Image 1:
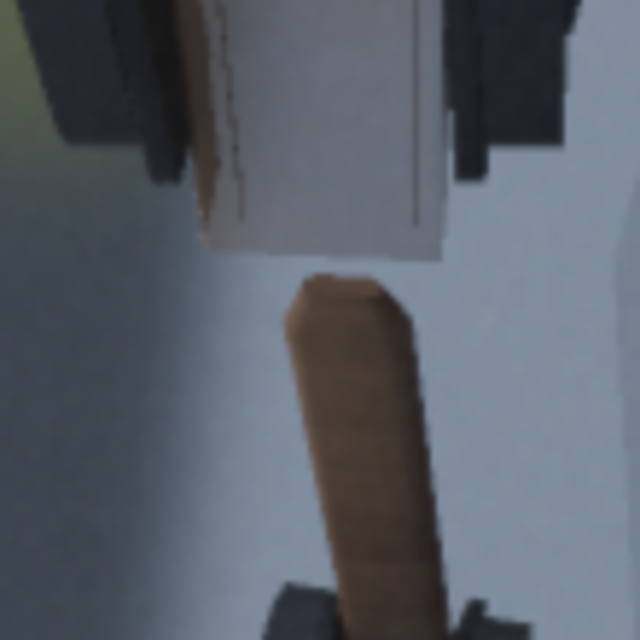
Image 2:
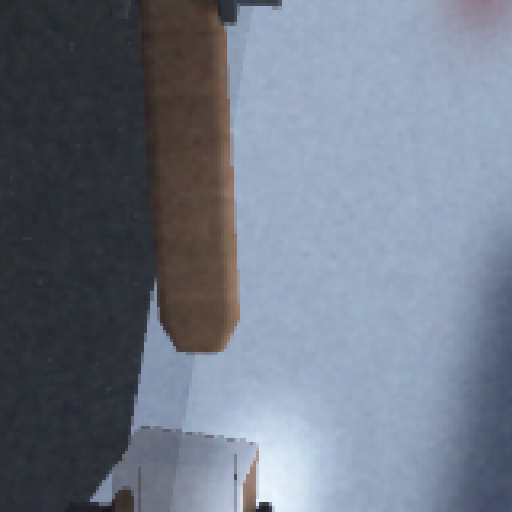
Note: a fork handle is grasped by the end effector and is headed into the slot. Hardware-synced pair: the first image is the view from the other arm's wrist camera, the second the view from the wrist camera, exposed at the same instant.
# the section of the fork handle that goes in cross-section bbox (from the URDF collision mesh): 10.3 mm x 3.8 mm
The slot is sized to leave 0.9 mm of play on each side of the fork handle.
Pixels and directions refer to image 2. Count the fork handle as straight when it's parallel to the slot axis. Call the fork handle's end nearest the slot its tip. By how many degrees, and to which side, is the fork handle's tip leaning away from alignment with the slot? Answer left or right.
4 degrees, right
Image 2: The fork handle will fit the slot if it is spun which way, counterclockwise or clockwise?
clockwise
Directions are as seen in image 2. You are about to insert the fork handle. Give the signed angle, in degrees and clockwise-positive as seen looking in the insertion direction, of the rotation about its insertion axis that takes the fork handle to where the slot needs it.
+6°
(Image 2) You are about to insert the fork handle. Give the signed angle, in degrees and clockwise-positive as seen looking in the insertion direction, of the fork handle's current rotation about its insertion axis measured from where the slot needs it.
-6°
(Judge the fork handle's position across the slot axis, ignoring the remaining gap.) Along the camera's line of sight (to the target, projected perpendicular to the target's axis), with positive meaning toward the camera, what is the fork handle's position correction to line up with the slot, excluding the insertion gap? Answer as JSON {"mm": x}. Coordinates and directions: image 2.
{"mm": 4}
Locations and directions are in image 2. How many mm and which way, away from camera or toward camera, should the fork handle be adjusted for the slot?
4 mm toward the camera.
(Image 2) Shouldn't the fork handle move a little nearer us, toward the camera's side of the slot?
Yes
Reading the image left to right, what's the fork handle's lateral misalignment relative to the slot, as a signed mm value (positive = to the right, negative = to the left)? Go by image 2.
+1 mm
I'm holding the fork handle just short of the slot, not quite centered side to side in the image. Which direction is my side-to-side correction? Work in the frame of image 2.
Leftward.
